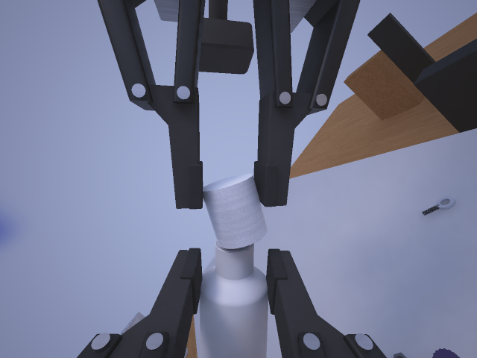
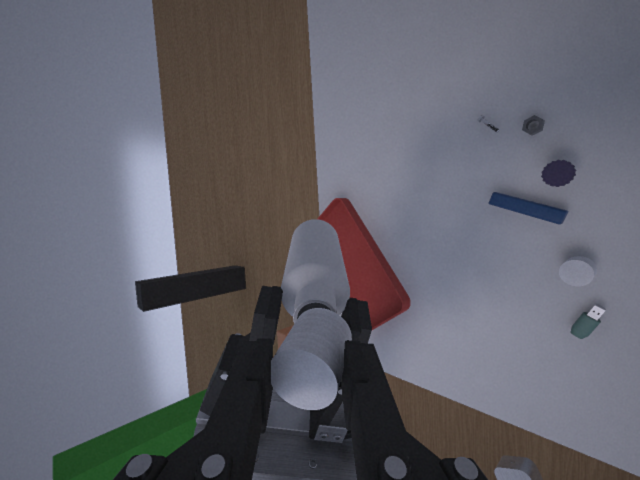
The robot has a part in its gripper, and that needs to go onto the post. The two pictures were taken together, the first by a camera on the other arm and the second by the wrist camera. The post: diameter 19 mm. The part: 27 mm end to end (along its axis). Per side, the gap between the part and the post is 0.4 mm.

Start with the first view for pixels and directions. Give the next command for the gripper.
Swing the part's tail end 17 degrees right, pivoting on its leading end. Shift the part 4 mm left and 3 mm to the far side. Then slide it straight on.
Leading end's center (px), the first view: [242, 235]
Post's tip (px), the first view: [234, 242]
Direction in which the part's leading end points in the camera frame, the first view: [0.28, 0.95, 0.16]
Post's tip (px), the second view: [315, 318]
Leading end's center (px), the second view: [323, 333]
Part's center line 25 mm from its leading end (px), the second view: [303, 377]
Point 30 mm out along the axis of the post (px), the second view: [315, 371]
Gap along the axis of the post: 5 mm
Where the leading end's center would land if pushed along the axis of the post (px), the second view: [322, 325]
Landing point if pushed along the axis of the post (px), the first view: [242, 245]
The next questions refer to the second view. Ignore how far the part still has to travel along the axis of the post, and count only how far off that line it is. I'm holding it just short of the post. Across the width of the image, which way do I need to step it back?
To the left.
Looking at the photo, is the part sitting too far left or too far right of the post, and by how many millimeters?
Too far right, 3 mm
